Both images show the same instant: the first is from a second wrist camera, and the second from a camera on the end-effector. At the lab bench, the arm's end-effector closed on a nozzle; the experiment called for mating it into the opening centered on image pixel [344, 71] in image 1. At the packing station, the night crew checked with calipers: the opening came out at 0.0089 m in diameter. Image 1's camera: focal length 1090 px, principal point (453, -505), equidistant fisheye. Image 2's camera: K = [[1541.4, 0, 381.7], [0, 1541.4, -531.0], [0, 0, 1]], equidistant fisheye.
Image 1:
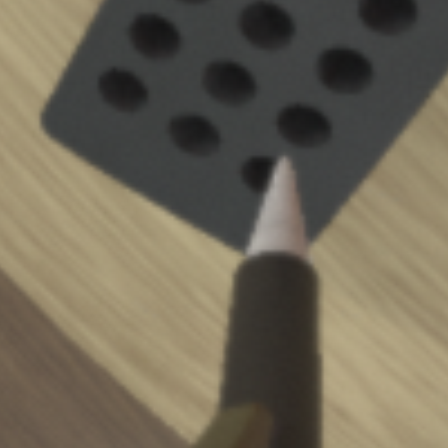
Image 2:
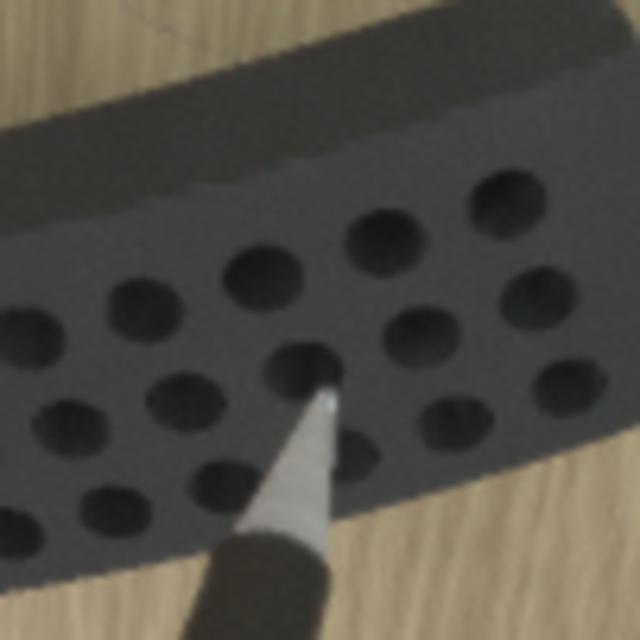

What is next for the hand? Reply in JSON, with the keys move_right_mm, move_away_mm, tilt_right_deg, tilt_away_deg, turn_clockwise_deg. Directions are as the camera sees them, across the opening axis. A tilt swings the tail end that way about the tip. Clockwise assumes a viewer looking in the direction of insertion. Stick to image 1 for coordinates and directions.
{"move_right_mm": 2.9, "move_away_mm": -4.0, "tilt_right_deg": -9, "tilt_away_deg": 10, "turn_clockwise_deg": 0}
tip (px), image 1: (284, 162)
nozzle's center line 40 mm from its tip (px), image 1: (273, 346)
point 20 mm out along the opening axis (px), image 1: (314, 146)
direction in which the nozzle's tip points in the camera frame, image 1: [-0.11, 0.07, 0.99]
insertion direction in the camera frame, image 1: [0.11, -0.04, 0.99]
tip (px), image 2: (326, 396)
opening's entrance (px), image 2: (263, 279)
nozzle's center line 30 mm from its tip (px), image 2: (265, 589)
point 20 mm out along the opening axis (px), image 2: (273, 387)
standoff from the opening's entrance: 20.9 mm
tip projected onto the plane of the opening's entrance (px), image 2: (310, 283)
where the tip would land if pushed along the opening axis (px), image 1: (318, 83)

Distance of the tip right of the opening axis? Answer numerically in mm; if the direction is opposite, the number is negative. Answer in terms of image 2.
4.8

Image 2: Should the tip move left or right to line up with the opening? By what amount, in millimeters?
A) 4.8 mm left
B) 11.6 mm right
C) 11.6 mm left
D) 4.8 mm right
A

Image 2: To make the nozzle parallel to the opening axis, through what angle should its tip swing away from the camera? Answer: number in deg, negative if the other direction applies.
-5
